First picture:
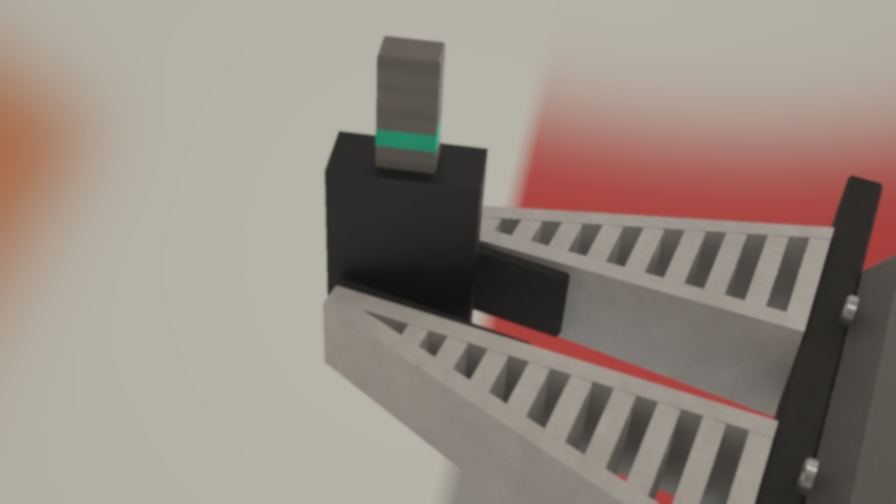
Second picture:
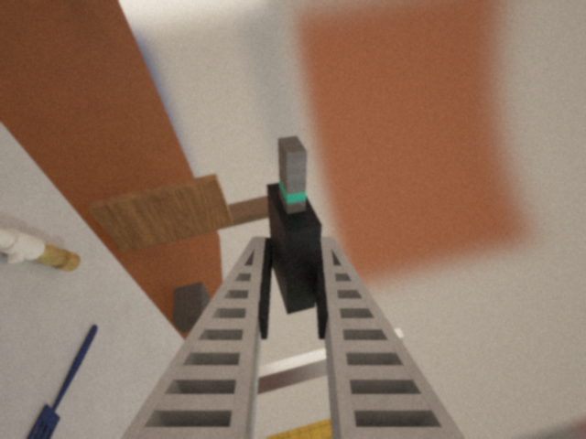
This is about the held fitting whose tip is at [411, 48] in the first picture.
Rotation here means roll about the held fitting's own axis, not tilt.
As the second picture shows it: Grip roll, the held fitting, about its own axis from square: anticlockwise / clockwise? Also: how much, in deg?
16.1 degrees anticlockwise
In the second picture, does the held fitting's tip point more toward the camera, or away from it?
toward
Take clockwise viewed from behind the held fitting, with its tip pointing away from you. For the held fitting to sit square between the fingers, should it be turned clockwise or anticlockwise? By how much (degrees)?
16.1 degrees anticlockwise
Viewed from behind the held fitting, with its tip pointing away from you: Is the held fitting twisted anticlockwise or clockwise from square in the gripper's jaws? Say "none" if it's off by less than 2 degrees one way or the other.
clockwise
